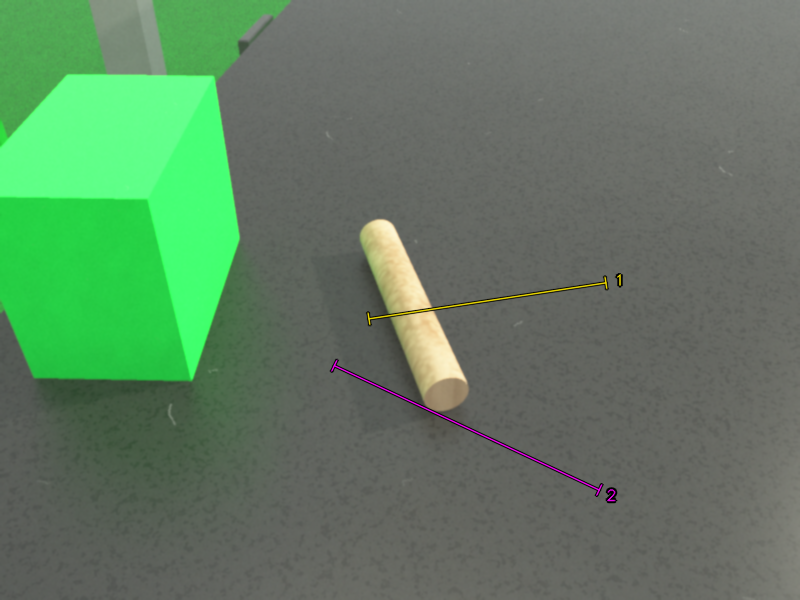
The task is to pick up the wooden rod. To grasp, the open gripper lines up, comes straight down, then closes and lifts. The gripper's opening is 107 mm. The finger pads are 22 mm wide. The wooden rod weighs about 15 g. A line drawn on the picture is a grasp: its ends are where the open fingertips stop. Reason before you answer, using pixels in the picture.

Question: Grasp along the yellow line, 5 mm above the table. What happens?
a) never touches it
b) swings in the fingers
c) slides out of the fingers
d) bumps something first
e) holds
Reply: Open fingertips: (368, 318) and (605, 282)
Way in: clear.
The fingers overlap it by 12 mm from their tips.
Width at the pads: 17 mm
Once gripped, the pads press on it head-on.
Weight: about 15 g
Center of mass: (407, 304), 1 mm horizontally from the middle of where it's gripped
The pads can hold that.
Answer: e
